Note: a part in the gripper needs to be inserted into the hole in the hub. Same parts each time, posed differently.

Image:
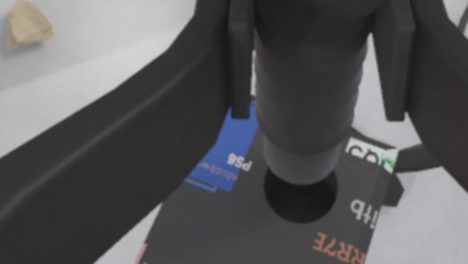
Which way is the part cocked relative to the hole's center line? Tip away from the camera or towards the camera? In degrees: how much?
towards, 0.8°

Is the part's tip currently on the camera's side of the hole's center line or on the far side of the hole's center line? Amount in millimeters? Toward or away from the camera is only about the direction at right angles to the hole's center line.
far side, 2.5 mm

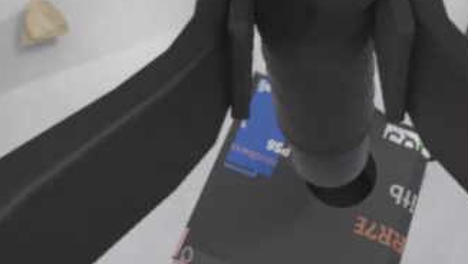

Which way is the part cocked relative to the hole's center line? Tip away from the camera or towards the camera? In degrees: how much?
towards, 0.2°

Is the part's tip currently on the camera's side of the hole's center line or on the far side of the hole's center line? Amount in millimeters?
camera's side, 1.2 mm

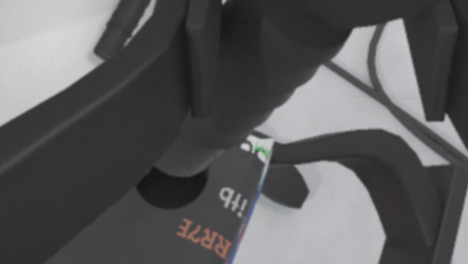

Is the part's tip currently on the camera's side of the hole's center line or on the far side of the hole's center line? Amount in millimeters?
far side, 1.0 mm

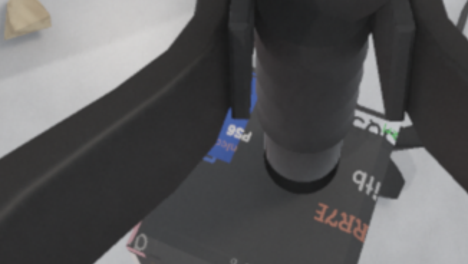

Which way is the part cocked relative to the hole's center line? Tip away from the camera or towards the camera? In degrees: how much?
0.0°

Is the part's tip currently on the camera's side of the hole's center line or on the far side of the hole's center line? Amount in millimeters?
0.0 mm

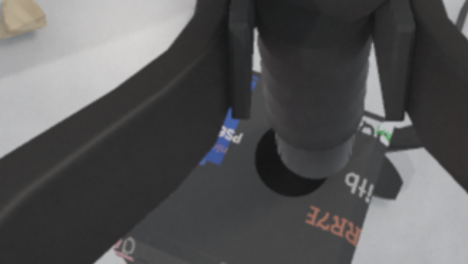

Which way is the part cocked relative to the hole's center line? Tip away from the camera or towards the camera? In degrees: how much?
away, 1.0°

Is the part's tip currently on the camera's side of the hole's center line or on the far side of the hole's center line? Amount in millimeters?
far side, 2.2 mm

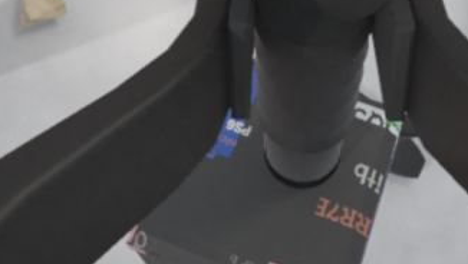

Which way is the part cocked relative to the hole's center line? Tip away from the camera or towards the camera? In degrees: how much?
towards, 1.7°

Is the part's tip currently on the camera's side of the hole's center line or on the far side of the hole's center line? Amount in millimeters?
far side, 0.1 mm

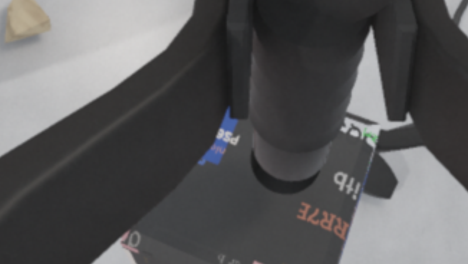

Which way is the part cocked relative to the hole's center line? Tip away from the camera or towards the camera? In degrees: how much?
0.0°

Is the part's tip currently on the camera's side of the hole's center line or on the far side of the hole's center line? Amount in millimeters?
camera's side, 2.6 mm

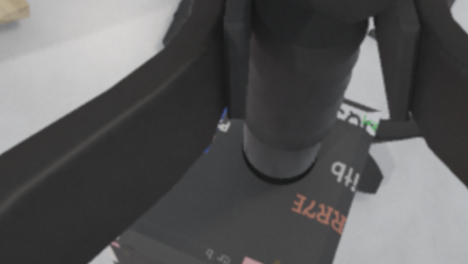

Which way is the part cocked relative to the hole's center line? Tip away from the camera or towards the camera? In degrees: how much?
away, 0.2°

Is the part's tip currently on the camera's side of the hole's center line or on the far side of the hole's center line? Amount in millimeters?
0.0 mm
